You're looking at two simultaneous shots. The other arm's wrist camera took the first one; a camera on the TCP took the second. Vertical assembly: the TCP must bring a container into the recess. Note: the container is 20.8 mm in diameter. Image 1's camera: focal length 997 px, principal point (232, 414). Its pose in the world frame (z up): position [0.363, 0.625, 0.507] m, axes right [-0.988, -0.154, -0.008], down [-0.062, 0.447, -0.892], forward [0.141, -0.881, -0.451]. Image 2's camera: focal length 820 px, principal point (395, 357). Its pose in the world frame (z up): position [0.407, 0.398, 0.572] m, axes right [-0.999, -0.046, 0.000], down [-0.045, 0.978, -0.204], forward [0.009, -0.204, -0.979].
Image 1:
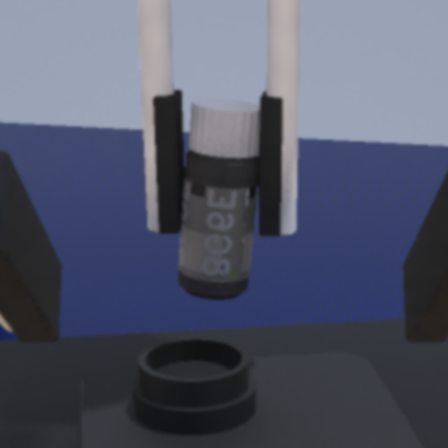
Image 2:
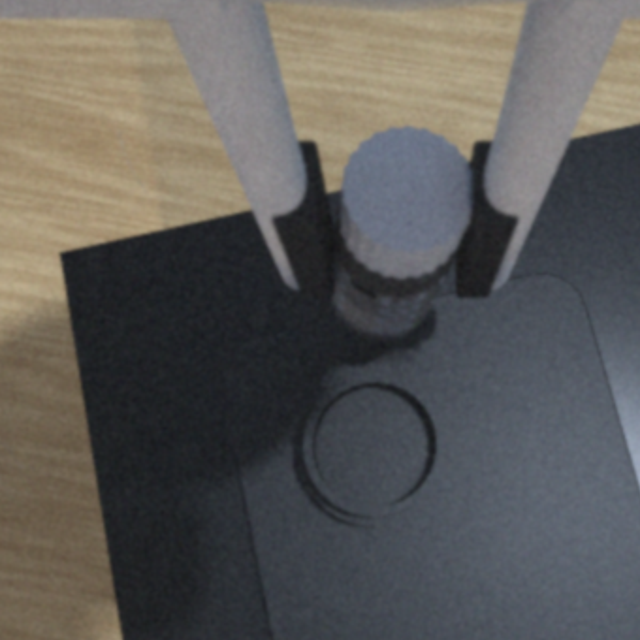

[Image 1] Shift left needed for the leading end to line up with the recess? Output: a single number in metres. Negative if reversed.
0.0057
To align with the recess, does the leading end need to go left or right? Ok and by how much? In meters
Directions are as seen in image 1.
0.0057 m left
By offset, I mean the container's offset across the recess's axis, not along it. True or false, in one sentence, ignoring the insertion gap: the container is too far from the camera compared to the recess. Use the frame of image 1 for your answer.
True, it is too far from the camera.
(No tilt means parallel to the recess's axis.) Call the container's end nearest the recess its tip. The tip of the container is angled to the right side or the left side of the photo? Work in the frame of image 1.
It is angled to the left side.
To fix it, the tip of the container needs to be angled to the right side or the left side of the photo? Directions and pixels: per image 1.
It needs to be angled to the right side.
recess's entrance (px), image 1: (193, 358)
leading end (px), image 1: (212, 290)
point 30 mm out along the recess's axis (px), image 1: (190, 251)
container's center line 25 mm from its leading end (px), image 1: (219, 206)
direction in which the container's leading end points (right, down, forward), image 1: [-0.09, 0.89, 0.44]
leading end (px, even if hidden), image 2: (381, 295)
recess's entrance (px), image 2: (374, 443)
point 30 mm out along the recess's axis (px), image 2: (370, 426)
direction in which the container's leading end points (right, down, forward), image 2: [-0.09, 0.22, 0.97]
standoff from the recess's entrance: 0.0088 m
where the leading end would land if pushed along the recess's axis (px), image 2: (381, 306)
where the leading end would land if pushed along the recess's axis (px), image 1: (212, 318)
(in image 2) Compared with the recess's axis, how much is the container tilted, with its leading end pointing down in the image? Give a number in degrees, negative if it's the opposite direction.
1
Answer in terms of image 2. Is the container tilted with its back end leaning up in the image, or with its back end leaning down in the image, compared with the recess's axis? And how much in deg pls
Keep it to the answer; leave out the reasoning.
1° up
